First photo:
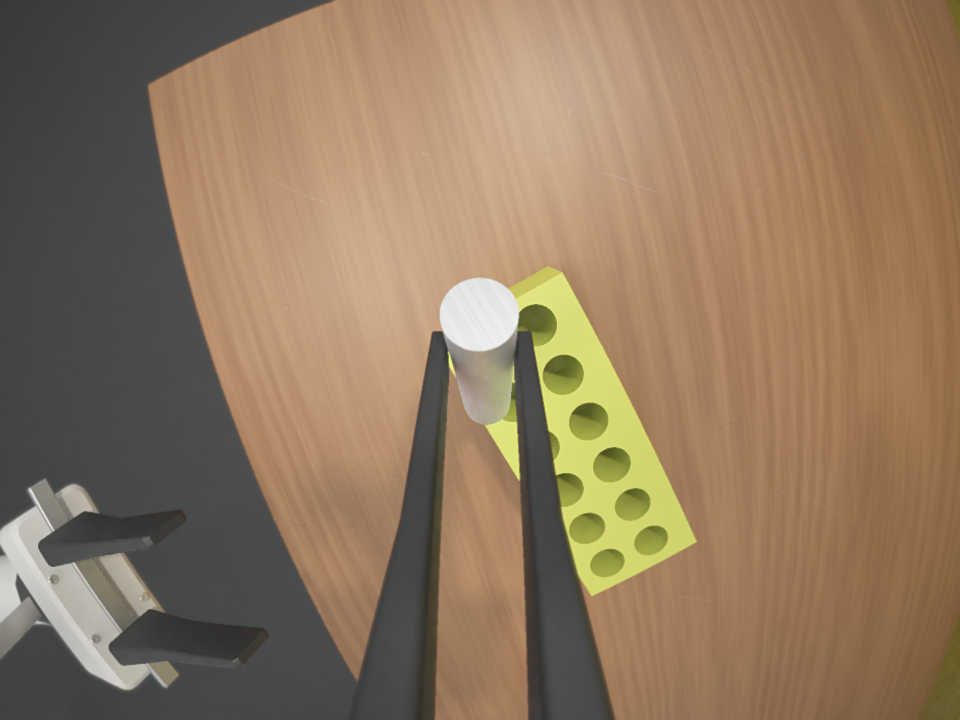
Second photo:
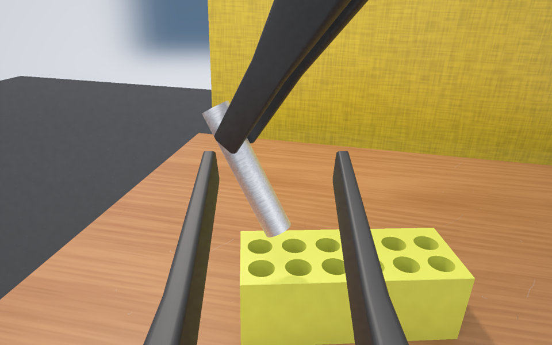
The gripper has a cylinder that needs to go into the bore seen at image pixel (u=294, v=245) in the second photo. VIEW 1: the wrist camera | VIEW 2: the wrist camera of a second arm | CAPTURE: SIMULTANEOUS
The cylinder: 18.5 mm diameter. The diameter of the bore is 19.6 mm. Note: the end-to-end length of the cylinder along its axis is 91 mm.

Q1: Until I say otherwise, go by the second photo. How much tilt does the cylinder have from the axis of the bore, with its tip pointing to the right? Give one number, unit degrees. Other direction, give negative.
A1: 29
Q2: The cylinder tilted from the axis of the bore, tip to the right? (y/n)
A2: yes
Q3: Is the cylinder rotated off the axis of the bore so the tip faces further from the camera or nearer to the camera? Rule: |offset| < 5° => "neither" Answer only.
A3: nearer
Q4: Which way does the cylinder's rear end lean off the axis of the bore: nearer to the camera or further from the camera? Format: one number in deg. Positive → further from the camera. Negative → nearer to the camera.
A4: 12
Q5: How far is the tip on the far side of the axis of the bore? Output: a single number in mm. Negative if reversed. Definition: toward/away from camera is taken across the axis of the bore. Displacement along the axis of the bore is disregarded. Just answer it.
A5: -33.5
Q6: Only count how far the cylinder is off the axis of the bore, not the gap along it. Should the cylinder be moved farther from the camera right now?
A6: Yes
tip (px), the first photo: (487, 402)
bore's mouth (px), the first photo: (563, 374)
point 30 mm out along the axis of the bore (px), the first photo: (573, 393)
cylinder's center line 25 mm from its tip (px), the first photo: (485, 386)
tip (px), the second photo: (278, 229)
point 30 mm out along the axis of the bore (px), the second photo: (295, 212)
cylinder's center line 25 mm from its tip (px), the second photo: (261, 197)
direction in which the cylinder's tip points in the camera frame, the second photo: [0.44, 0.88, 0.17]
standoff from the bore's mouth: 35.2 mm
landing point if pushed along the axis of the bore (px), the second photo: (277, 272)
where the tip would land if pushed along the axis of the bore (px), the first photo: (487, 379)
